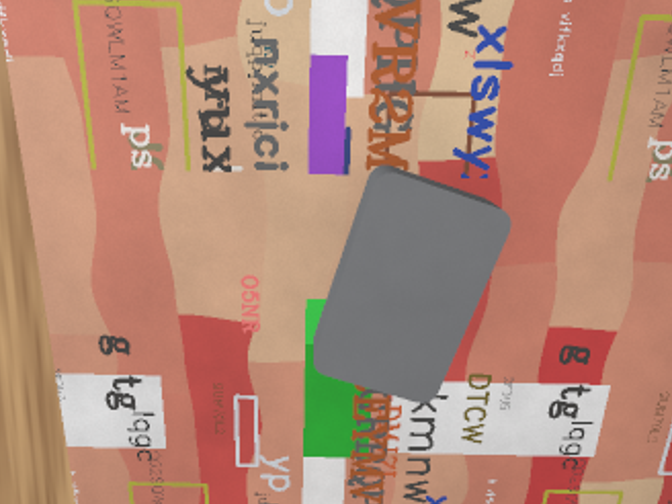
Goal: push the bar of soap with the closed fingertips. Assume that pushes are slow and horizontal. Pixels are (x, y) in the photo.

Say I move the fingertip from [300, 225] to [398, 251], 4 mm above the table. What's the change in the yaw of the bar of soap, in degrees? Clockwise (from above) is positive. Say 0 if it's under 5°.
20

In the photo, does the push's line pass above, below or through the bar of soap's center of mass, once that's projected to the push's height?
Above it

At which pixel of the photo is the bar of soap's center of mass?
[404, 287]
